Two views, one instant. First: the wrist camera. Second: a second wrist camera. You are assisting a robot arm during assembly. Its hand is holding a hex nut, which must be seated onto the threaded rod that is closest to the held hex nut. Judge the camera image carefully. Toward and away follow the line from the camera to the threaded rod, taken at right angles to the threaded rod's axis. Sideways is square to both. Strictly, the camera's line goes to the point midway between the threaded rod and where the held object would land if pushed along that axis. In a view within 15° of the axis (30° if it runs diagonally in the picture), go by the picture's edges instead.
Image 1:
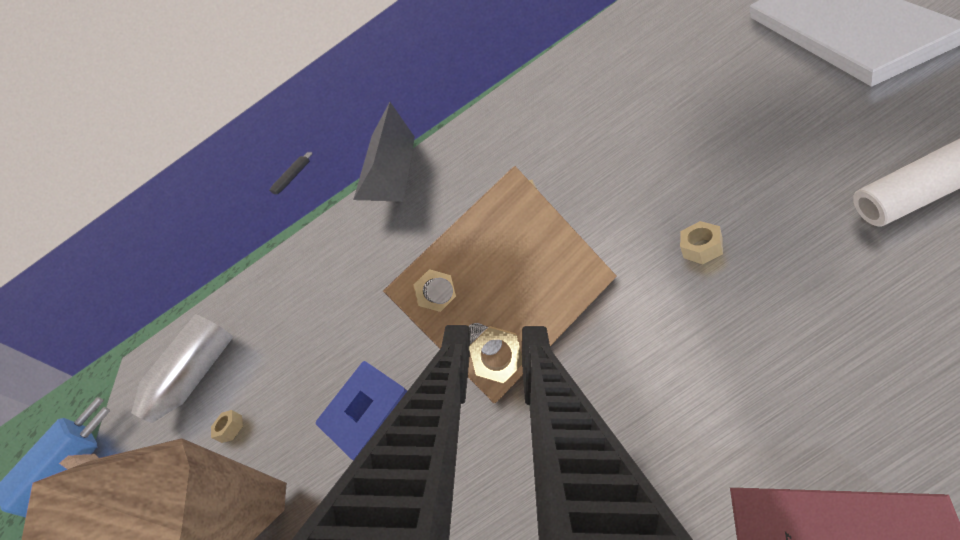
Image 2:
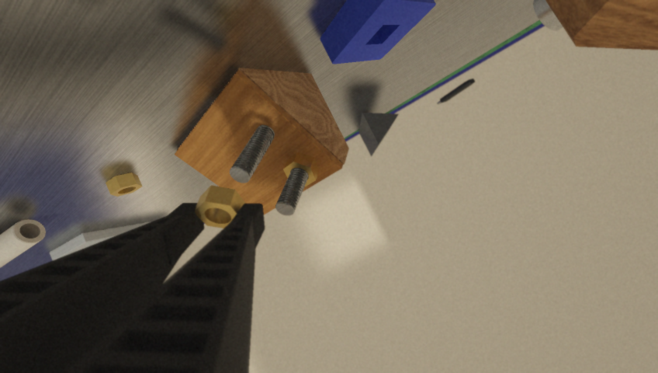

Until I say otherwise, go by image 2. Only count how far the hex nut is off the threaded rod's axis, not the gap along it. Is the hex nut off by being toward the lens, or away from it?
Toward the lens, 2 mm.
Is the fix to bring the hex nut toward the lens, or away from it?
Away from the lens, 2 mm.
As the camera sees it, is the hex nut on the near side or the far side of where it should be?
the near side
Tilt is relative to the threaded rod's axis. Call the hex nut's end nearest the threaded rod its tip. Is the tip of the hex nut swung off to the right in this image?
No.
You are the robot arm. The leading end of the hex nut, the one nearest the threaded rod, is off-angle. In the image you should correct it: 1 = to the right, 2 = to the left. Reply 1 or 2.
1
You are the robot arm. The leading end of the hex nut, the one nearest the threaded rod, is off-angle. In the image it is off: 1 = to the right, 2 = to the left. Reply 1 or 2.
2
